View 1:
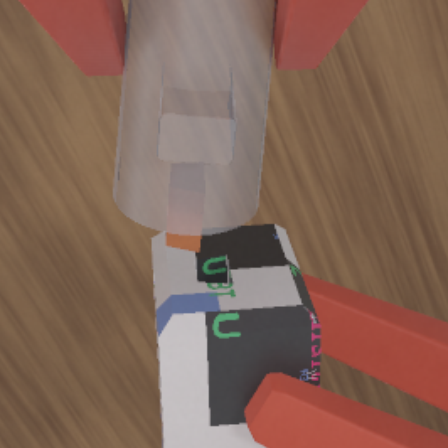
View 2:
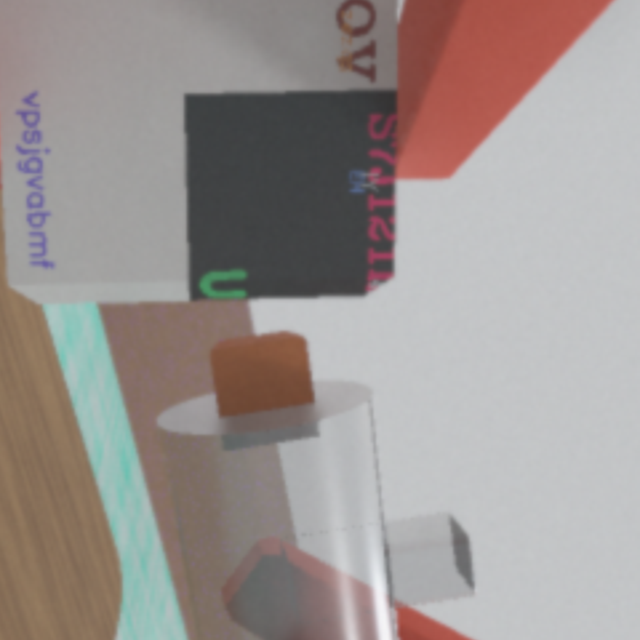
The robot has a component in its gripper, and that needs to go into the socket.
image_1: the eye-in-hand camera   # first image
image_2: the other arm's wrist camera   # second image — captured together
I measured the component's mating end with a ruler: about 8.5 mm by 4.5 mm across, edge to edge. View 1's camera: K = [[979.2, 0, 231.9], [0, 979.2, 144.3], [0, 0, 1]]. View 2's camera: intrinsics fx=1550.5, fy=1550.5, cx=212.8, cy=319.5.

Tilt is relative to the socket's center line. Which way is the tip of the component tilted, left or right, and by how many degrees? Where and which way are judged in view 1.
Left, 7 degrees
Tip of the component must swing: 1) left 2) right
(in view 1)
2
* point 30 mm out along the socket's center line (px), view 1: (206, 63)
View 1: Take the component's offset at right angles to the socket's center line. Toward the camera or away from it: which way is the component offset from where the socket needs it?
Toward
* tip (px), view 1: (182, 234)
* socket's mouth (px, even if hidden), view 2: (214, 268)
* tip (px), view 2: (255, 339)
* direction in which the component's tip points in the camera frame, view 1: [-0.10, 0.89, 0.45]
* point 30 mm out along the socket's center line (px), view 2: (220, 597)
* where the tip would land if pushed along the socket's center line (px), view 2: (254, 256)
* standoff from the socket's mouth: 7.4 mm
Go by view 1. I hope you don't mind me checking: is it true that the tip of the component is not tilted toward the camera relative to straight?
Yes
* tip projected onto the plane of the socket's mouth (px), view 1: (184, 283)
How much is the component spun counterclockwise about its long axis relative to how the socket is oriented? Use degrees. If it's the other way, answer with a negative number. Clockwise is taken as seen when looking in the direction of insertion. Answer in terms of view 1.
-4
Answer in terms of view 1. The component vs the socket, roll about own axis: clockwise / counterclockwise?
clockwise
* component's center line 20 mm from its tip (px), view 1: (194, 99)
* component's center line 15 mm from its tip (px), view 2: (278, 503)
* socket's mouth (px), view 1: (212, 269)
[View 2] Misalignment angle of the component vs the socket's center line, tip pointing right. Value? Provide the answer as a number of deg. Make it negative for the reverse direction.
-7
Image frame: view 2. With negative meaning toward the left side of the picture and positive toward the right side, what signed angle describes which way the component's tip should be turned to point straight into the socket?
+7°
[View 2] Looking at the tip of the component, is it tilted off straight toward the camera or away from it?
Away
